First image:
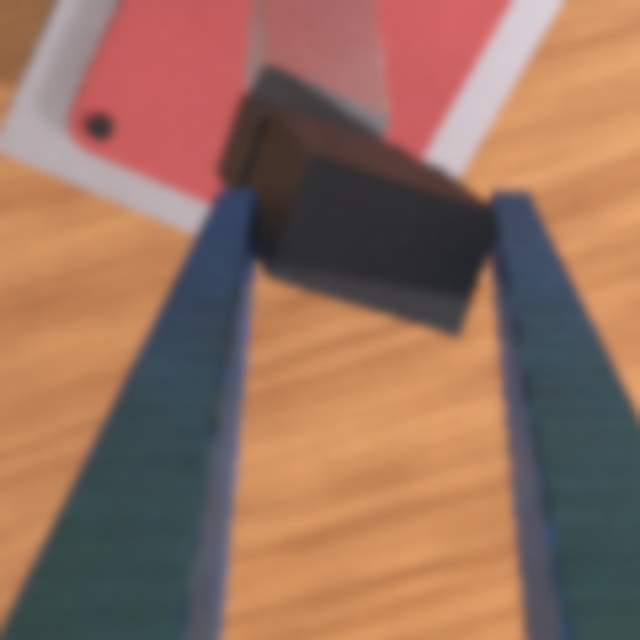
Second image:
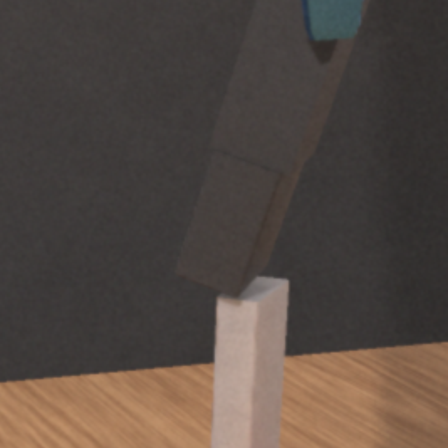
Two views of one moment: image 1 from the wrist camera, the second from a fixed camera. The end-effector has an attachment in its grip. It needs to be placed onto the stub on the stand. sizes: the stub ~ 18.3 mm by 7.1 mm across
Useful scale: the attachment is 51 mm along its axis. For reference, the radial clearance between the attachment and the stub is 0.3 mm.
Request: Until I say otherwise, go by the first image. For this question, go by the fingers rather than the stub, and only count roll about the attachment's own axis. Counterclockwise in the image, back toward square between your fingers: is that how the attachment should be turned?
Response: Yes
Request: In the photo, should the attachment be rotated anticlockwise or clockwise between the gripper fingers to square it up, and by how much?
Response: It should be rotated 20° anticlockwise between the fingers.
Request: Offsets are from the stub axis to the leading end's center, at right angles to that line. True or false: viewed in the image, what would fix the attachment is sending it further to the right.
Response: True
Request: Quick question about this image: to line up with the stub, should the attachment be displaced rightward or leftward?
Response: It should be displaced rightward.
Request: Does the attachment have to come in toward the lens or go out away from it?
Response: in
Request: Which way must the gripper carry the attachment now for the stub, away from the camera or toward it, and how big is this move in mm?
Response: Toward the camera, 5.4 mm.
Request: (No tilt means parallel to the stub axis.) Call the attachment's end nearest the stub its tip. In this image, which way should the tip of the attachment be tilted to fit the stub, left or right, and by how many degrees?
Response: Right, 9 degrees
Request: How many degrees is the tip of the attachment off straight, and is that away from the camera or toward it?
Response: 15°, away from the camera
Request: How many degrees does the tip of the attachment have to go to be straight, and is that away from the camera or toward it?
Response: 15°, toward the camera
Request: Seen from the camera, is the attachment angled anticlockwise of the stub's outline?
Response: Yes
